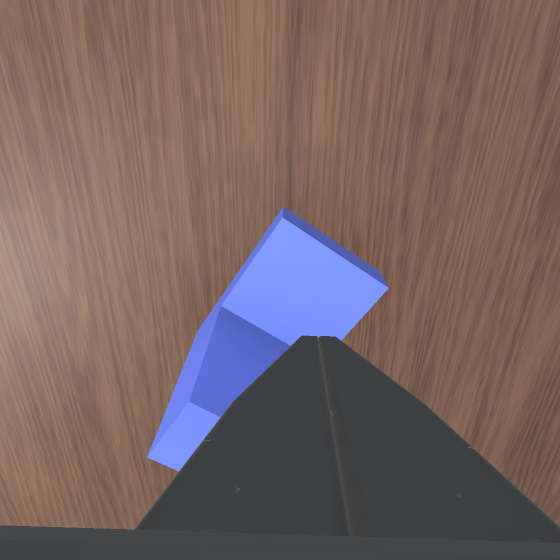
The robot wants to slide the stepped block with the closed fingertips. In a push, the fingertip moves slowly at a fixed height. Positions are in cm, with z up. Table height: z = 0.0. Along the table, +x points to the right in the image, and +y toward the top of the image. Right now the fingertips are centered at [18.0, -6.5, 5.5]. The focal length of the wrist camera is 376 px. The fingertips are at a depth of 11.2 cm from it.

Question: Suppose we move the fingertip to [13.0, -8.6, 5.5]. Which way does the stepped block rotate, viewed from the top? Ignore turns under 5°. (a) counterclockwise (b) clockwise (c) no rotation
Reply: a

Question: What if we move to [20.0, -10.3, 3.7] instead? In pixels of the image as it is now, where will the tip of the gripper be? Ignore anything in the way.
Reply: [363, 401]

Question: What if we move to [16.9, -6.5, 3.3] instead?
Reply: [282, 309]

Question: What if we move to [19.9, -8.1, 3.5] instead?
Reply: [364, 353]
